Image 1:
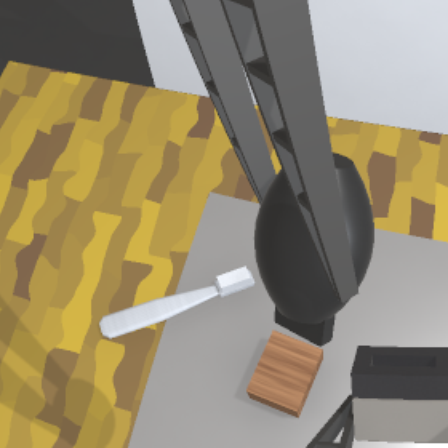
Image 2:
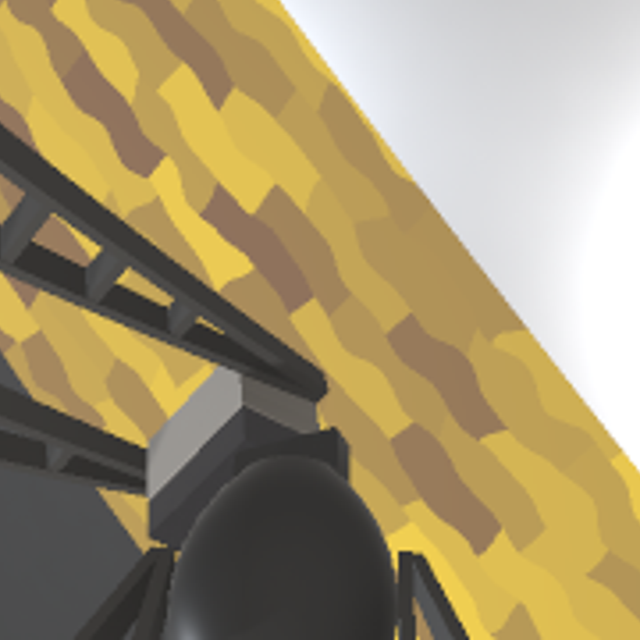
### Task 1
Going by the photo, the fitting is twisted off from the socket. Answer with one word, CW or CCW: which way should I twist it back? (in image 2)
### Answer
CCW

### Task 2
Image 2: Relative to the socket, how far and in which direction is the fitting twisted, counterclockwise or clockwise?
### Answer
It's twisted 28° clockwise.

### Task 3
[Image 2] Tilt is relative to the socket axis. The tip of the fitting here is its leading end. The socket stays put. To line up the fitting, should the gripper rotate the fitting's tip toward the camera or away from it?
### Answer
Rotate the tip 7° away from the camera.

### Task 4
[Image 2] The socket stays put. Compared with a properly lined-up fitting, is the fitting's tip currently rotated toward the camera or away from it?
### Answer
The tip is rotated 7° toward the camera.

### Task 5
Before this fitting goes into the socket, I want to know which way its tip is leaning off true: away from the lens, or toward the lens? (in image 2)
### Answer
Toward the lens

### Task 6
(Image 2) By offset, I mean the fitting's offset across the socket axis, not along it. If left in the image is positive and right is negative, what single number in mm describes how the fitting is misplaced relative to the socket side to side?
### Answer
-9.3 mm

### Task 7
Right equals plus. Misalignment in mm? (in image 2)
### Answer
9.3 mm

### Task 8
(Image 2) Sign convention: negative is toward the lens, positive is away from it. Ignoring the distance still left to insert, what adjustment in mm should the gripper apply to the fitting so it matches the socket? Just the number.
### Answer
25.4

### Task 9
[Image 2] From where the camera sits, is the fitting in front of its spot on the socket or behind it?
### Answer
in front

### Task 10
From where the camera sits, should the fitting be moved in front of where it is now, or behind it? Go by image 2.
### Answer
behind

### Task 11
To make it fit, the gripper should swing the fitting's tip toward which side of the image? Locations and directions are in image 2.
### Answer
Left

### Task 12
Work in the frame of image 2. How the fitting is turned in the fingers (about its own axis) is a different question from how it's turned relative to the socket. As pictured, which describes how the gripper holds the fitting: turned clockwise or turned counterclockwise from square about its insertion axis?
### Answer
It's held turned counterclockwise from square.
